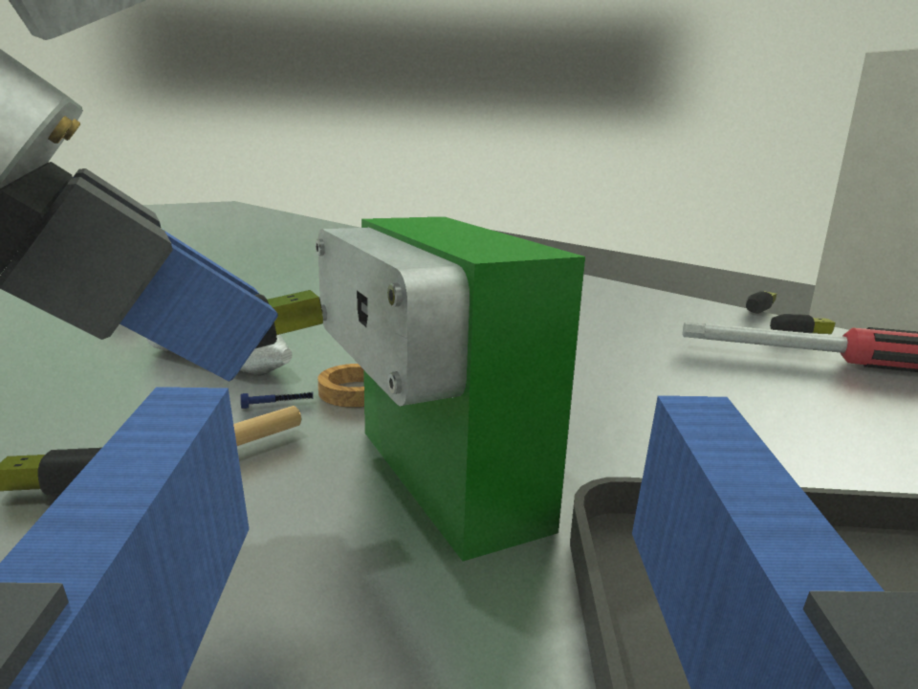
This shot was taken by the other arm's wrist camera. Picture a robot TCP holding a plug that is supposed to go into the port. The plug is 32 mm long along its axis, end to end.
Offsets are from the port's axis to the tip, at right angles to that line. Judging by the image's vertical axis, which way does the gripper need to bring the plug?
Down

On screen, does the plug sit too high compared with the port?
Yes

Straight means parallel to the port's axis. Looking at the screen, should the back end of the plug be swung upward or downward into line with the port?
upward

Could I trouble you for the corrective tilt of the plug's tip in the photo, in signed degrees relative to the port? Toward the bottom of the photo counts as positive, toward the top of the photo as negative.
+8°

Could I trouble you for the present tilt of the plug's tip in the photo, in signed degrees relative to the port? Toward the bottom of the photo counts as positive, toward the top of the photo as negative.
-8°

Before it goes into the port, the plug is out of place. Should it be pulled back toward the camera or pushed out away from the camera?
Pulled back

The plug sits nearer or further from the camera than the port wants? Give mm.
Further, 2.5 mm.

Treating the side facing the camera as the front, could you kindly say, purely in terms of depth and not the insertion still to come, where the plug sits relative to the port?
Behind it
